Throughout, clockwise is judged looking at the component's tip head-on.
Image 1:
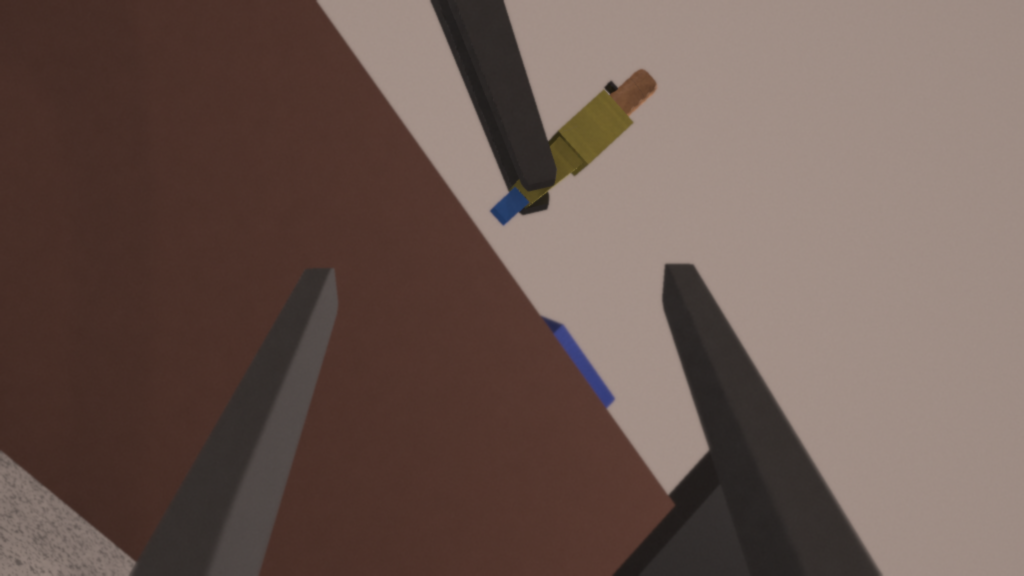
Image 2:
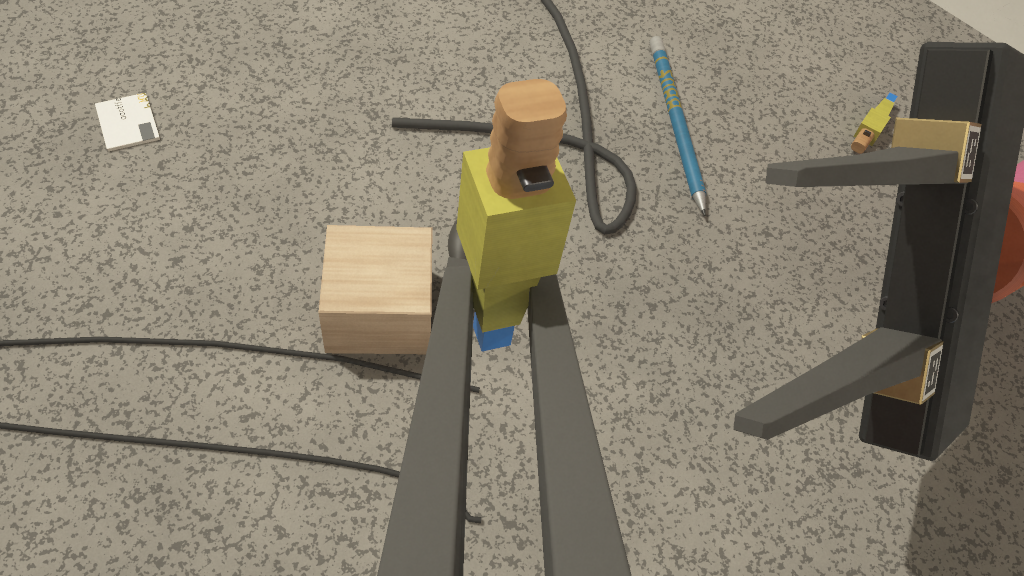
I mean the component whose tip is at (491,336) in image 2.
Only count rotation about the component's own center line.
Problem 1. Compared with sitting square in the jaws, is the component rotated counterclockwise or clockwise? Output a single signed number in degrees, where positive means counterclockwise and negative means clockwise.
-17
